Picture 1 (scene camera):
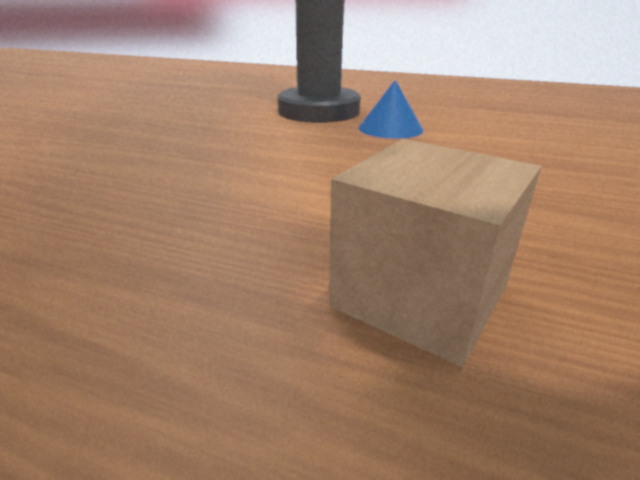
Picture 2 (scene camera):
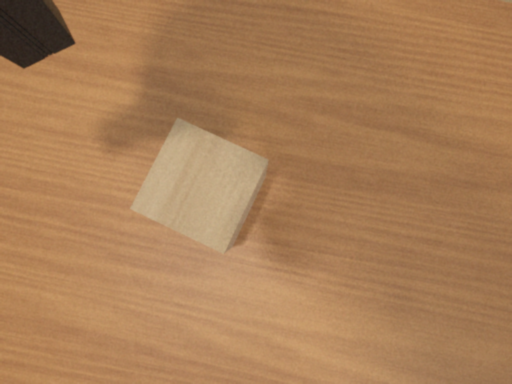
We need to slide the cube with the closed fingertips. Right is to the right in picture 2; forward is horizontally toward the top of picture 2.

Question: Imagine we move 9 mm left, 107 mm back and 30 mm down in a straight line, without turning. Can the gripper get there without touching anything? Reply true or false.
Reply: true
